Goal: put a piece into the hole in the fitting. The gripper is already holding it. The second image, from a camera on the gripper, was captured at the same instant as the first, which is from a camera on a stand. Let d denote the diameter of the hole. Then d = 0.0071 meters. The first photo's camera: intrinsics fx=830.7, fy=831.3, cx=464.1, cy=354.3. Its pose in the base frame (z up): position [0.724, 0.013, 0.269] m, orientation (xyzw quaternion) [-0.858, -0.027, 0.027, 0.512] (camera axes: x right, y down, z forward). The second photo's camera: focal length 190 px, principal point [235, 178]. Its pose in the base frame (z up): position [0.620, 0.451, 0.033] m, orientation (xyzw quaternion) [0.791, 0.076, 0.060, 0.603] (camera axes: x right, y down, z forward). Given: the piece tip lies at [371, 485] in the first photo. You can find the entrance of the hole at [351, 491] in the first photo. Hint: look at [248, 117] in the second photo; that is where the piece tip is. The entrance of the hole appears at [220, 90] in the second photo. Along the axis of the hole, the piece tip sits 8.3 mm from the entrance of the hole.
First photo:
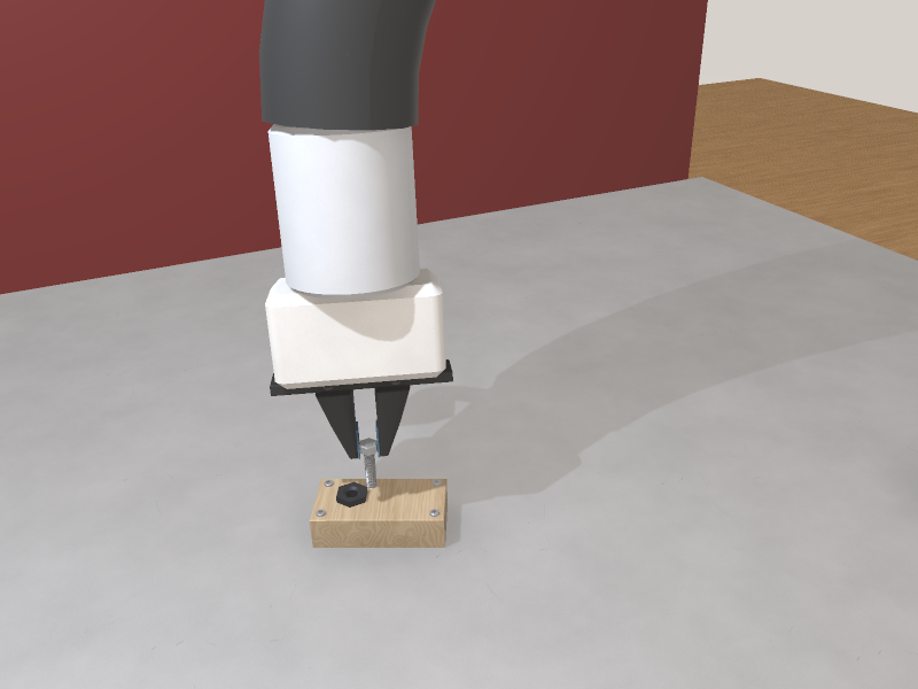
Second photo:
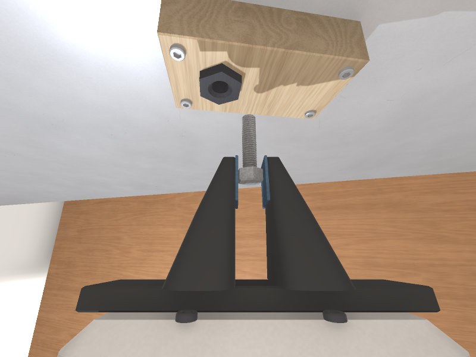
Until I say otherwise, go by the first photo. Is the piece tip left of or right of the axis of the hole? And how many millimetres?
Right, 11.6 mm

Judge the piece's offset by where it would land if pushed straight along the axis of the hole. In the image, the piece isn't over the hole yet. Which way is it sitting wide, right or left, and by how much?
Right, 11.6 mm
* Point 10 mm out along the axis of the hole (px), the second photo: [219, 111]
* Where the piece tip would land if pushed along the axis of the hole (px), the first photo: [373, 497]
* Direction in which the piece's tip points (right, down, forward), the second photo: [0.00, -0.96, 0.26]

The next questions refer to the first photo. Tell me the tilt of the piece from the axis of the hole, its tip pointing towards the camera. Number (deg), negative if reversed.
0
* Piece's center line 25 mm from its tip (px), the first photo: [368, 448]

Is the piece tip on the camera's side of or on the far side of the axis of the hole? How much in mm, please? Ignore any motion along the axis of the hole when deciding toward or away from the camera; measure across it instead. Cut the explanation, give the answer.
Camera's side, 7.6 mm

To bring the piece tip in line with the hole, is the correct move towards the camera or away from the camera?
Away
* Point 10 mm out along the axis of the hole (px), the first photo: [350, 477]
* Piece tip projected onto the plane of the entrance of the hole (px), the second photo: [248, 101]
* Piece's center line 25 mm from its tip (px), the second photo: [250, 173]

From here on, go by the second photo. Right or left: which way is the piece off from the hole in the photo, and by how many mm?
Right, 11.9 mm

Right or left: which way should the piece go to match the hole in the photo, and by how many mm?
Left, 11.9 mm
